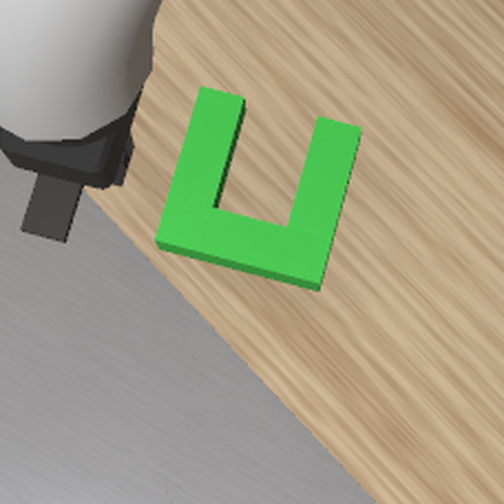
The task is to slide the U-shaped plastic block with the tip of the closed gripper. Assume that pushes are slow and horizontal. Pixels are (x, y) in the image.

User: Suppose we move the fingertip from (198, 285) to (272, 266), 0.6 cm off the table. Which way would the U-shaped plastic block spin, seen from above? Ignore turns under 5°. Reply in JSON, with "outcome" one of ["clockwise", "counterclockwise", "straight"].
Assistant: {"outcome": "counterclockwise"}
